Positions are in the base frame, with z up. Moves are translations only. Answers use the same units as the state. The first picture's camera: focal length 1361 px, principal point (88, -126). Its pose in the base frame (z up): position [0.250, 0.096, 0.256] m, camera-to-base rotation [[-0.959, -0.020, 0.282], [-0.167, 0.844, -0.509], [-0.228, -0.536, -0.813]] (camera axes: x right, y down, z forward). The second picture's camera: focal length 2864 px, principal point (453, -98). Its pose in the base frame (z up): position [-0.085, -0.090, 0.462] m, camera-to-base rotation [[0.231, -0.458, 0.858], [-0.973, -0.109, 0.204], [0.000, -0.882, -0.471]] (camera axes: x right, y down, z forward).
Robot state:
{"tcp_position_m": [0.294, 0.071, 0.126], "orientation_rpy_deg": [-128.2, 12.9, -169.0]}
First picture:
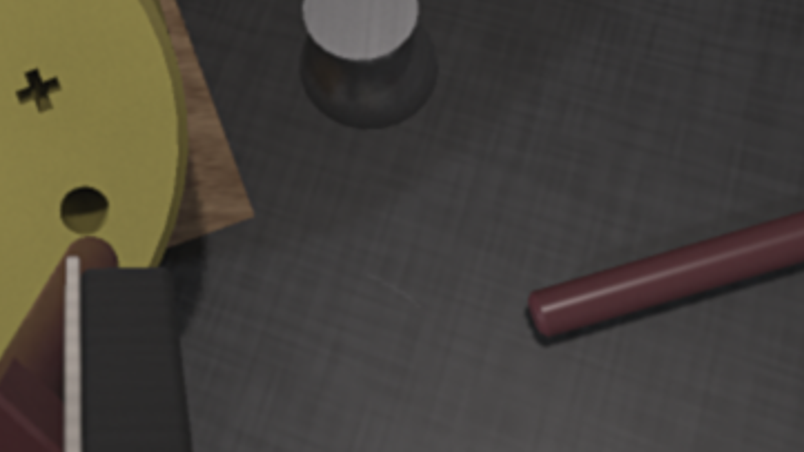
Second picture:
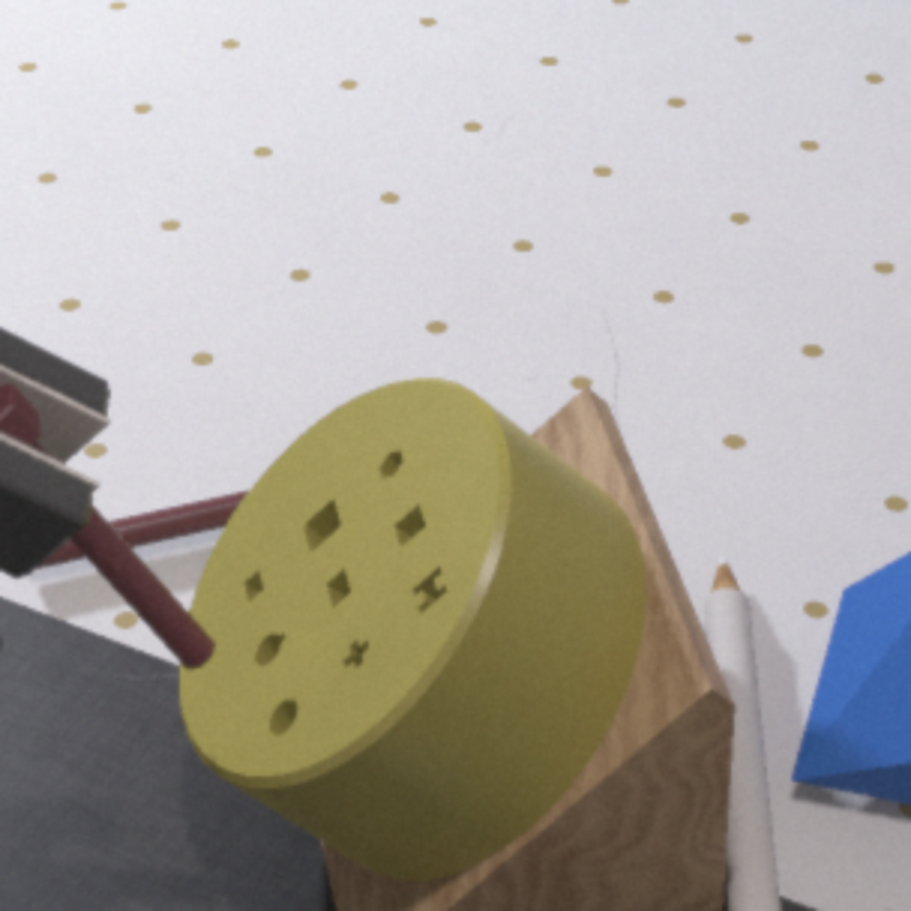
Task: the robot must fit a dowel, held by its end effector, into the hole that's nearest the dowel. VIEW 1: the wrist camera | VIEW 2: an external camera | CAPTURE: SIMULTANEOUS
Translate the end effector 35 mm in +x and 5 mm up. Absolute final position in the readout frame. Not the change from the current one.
[0.329, 0.071, 0.131]
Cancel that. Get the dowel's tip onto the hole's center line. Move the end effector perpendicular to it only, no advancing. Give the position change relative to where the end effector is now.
[0.001, 0.002, -0.001]
